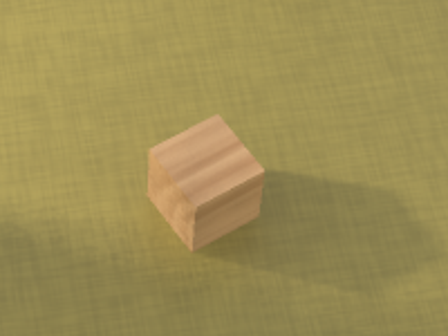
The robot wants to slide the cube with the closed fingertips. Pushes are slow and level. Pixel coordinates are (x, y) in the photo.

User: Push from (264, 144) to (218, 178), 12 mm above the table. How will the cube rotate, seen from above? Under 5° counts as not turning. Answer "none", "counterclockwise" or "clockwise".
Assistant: none
